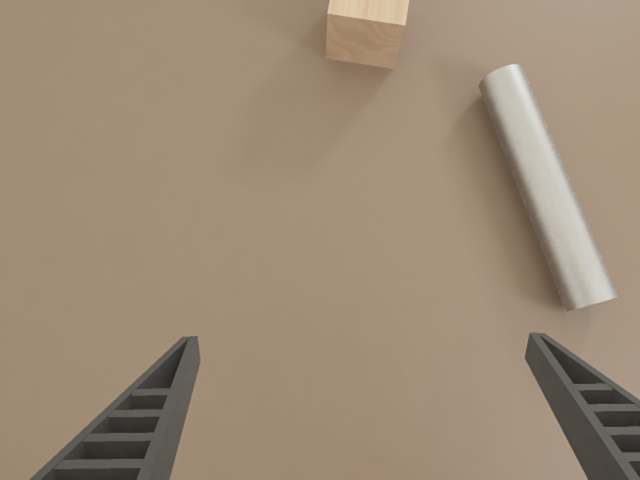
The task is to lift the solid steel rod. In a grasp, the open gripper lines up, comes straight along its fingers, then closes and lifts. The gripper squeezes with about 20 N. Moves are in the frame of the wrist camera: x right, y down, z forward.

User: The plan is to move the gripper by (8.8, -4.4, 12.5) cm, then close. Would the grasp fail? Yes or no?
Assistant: No
